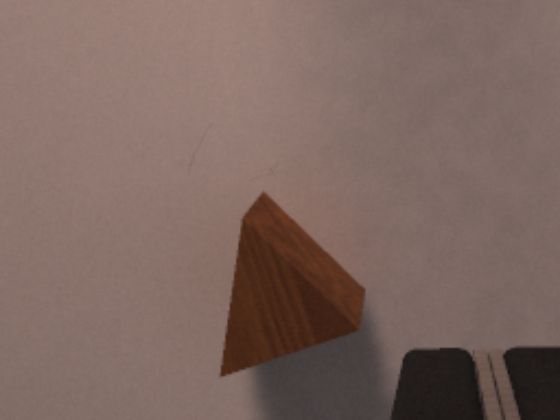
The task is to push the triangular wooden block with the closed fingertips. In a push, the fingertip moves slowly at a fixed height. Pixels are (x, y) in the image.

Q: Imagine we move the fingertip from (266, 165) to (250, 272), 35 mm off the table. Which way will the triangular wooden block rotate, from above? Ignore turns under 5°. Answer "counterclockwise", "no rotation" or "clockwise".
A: counterclockwise
